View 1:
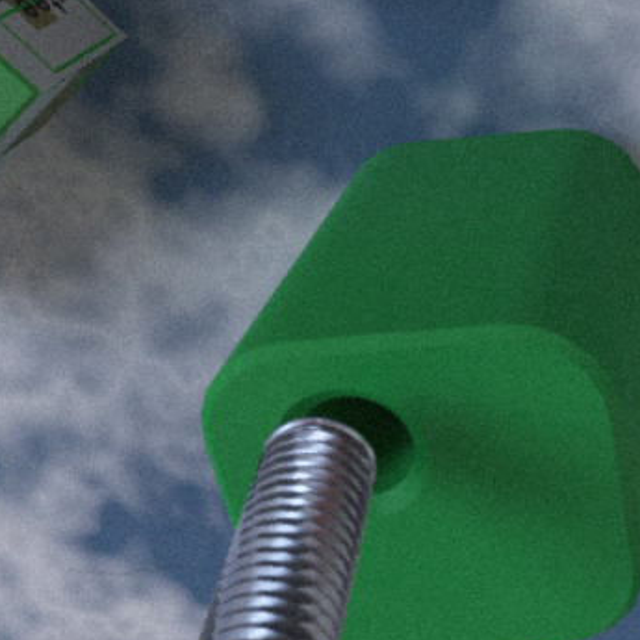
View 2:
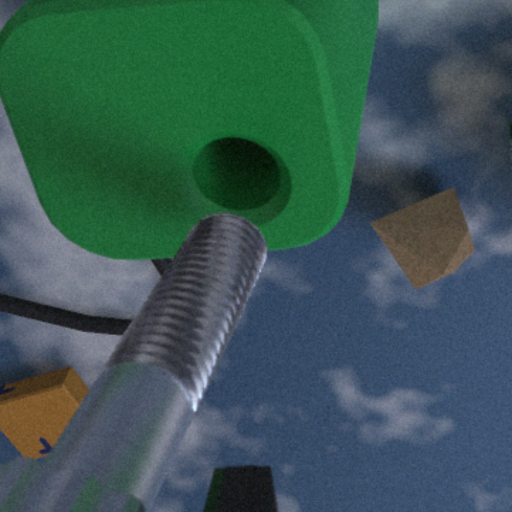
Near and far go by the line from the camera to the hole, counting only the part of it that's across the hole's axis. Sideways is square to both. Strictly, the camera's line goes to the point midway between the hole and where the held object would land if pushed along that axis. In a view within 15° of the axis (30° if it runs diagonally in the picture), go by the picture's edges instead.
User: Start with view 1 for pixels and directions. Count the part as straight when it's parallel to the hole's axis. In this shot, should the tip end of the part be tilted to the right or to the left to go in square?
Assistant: It should be tilted to the right.
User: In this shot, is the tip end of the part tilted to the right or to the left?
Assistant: It's tilted to the left.
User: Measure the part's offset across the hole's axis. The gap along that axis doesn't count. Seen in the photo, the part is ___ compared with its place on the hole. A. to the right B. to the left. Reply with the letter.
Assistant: B
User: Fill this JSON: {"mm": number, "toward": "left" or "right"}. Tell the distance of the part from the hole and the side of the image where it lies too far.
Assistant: {"mm": 3, "toward": "left"}
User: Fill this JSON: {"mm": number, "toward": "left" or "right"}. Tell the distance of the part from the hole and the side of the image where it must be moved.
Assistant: {"mm": 3, "toward": "right"}
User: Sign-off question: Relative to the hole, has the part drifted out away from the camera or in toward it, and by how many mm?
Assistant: In toward the camera, 4 mm
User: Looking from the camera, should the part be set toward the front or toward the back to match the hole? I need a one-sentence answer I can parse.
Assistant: It should be set toward the back.
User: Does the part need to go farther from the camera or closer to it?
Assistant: Farther from the camera, by 4 mm.
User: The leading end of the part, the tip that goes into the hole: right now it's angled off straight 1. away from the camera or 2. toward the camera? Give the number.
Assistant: 2
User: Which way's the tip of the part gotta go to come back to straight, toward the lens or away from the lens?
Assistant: Away
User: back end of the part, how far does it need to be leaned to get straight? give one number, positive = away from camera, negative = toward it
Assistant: -5°
